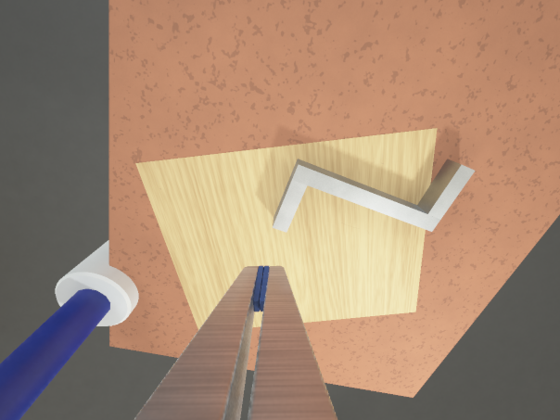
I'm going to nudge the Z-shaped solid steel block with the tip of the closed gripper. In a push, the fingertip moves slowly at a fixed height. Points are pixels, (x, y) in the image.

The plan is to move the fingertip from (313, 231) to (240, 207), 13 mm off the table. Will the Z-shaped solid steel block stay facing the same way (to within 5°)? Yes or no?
No
